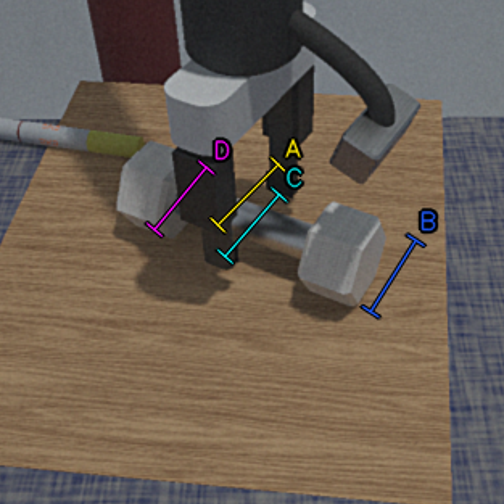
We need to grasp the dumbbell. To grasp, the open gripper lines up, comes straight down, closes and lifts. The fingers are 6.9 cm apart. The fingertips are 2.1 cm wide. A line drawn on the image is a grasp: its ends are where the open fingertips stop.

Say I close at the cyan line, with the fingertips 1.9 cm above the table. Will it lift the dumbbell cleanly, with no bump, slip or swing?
Yes.
